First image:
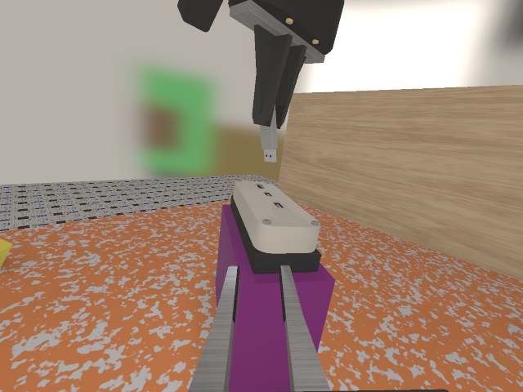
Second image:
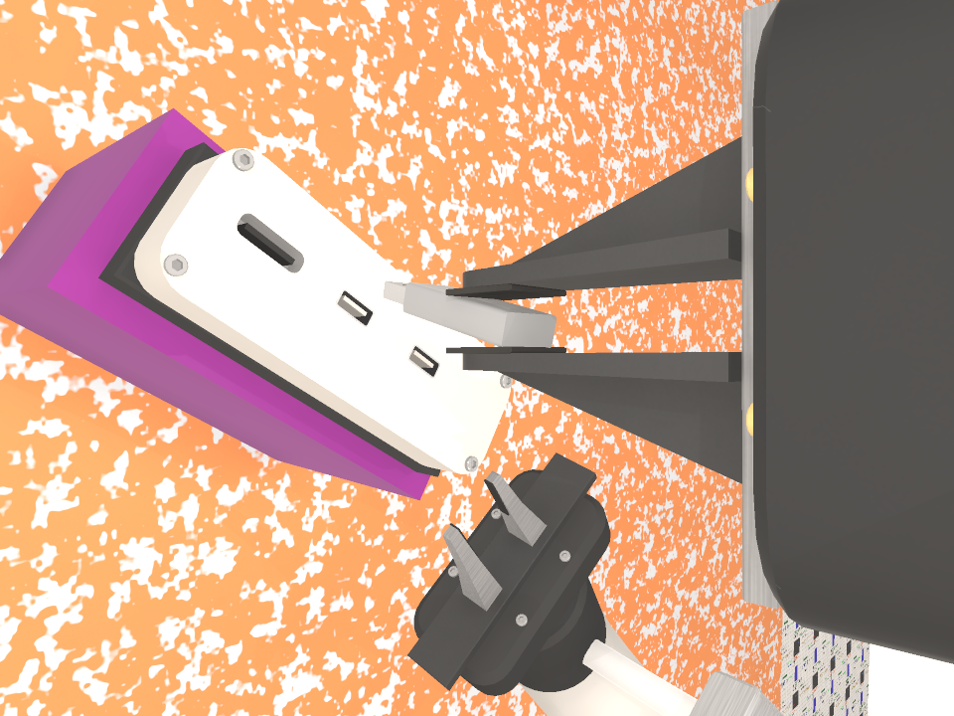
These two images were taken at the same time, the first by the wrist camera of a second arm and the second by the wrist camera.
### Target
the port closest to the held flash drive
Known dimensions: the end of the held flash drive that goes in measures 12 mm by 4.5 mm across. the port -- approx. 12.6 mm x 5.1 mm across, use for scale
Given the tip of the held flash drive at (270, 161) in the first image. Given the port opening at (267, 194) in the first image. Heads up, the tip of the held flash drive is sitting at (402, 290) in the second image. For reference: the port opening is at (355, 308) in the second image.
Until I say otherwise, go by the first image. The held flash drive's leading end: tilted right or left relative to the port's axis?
right
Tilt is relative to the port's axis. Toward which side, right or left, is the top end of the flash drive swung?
left
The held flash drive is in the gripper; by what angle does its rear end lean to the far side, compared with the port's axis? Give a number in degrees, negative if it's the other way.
-6
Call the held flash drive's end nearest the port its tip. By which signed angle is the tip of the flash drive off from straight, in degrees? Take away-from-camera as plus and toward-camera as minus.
+6°
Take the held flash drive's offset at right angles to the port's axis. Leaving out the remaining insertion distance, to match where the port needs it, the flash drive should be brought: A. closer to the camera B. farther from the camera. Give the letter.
A
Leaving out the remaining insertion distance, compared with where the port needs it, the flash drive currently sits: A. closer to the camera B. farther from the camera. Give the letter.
B
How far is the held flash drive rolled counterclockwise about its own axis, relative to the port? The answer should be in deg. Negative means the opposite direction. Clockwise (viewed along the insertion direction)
+30
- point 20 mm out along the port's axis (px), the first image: (270, 173)
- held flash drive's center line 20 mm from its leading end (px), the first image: (269, 139)
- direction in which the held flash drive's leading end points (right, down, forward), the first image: [0.09, 0.94, 0.34]
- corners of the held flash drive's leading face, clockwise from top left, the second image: (384, 280), (422, 284), (419, 300), (382, 297)
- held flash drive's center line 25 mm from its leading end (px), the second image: (457, 308)
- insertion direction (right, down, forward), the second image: [-0.70, -0.03, 0.71]
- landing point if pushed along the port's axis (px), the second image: (339, 294)
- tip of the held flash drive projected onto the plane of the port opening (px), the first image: (266, 192)
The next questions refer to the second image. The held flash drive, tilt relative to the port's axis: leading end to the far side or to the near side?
far side
